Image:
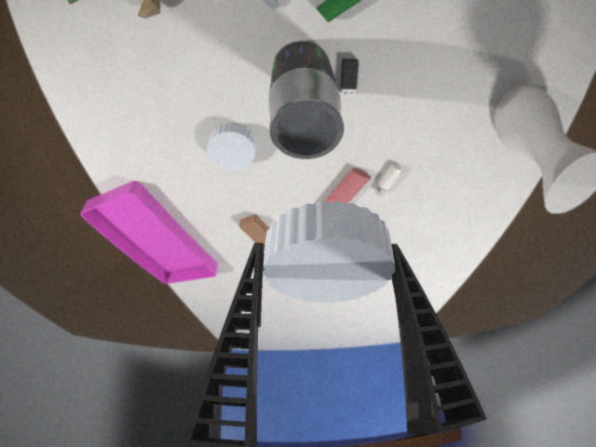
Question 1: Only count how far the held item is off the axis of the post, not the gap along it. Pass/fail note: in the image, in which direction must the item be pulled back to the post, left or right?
Left
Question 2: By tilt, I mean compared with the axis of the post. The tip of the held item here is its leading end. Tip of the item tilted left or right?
Right
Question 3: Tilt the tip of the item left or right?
Left
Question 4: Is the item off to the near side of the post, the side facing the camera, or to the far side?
near
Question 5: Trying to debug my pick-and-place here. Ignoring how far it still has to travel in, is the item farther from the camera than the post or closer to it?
Closer
